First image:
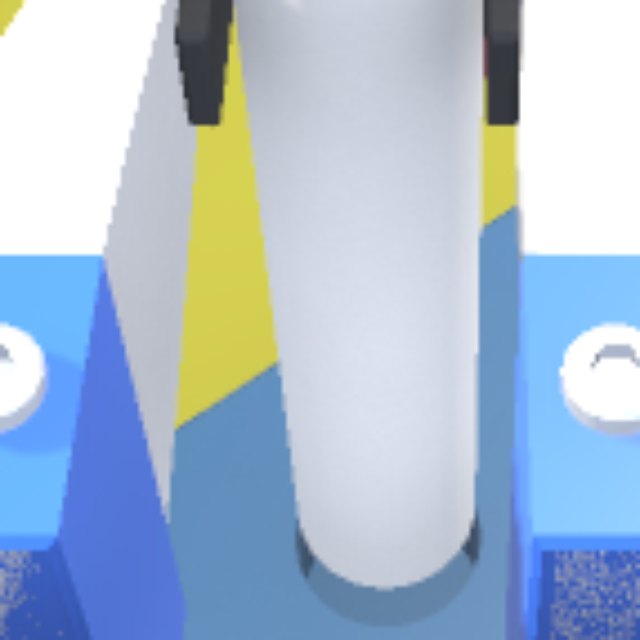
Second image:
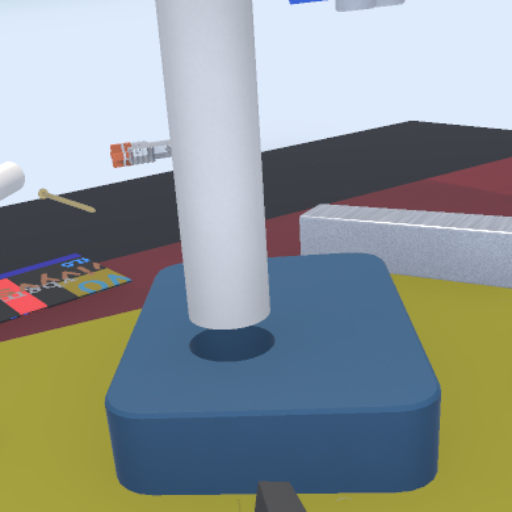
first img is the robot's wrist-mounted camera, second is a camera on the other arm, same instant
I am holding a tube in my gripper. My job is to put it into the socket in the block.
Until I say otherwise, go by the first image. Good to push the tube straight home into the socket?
Yes. It's lined up and straight, so slide it straight in.
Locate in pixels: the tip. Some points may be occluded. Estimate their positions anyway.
(386, 503)
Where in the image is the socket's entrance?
(388, 536)
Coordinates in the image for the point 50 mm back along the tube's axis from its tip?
(372, 248)
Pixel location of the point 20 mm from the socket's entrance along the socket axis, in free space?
(383, 451)
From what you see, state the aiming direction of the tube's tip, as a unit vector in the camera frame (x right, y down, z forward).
[0.00, 0.70, 0.72]
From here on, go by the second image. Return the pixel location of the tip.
(229, 312)
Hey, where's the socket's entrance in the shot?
(231, 342)
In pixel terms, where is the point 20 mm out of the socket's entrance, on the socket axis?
(225, 267)
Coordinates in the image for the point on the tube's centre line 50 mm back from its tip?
(212, 104)
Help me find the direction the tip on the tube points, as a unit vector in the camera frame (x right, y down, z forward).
[0.11, 0.92, 0.39]
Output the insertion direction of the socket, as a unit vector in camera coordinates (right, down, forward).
[0.11, 0.92, 0.39]
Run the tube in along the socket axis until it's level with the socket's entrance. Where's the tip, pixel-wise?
(231, 342)
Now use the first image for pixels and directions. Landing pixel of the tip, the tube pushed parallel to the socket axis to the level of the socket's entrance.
(388, 536)
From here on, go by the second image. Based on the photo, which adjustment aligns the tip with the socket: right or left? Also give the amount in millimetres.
0.0 mm
